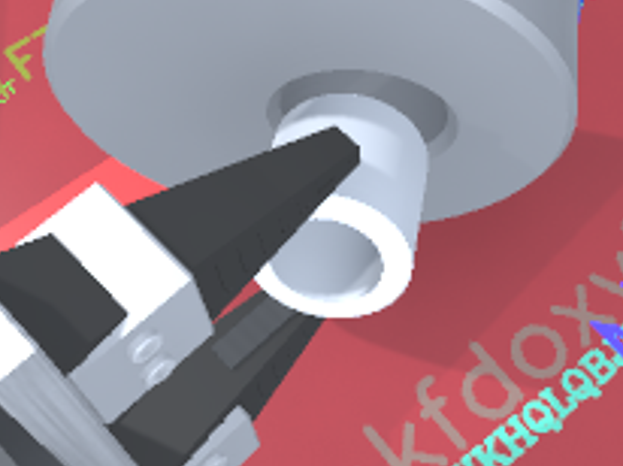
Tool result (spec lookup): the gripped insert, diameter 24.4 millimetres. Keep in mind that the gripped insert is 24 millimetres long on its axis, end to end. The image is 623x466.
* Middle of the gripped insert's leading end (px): (350, 156)
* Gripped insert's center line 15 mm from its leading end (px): (335, 221)
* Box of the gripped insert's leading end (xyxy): [274, 93, 428, 214]
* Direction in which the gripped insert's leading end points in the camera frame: [0.10, -0.64, 0.76]
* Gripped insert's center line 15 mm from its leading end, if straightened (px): (341, 243)
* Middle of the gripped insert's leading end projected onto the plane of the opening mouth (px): (354, 127)
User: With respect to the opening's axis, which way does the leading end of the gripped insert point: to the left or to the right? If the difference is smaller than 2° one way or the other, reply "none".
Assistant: Right
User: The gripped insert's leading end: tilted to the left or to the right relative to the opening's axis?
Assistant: Right
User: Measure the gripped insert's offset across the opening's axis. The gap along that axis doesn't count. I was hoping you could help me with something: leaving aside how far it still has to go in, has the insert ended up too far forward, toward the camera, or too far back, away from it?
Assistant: back
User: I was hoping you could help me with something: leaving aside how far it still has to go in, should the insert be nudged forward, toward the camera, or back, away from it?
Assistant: forward
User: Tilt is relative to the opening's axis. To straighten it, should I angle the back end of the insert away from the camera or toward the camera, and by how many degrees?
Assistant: Away from the camera, 21 degrees
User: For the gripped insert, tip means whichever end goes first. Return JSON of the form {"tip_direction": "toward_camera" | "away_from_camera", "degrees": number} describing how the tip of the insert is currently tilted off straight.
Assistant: {"tip_direction": "away_from_camera", "degrees": 21}
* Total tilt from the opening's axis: 22°
